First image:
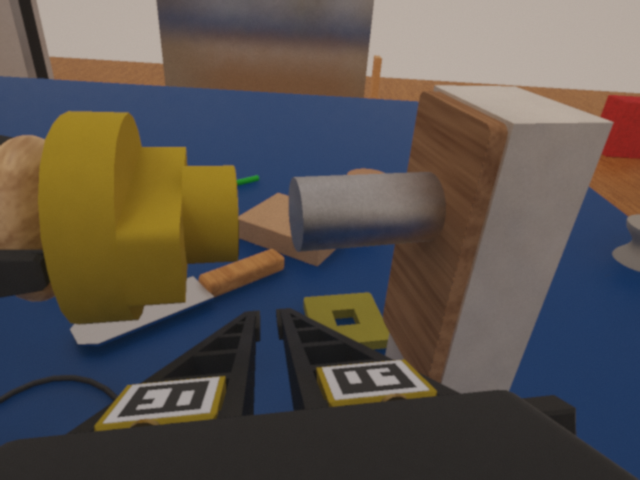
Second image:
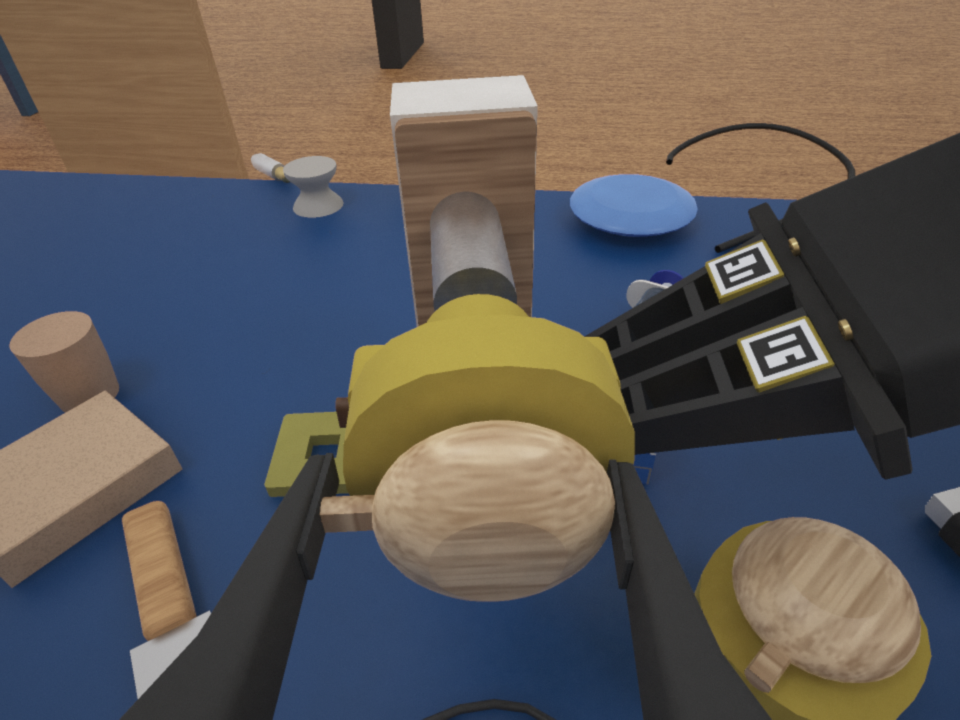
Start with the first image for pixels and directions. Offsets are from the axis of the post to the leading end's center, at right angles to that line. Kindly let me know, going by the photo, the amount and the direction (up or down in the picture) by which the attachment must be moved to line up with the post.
Down, 1.3 mm
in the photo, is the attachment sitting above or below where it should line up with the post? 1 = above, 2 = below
1
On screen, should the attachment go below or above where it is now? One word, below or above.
below
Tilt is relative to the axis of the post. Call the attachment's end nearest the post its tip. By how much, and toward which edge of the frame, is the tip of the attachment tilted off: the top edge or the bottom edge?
2° toward the bottom edge
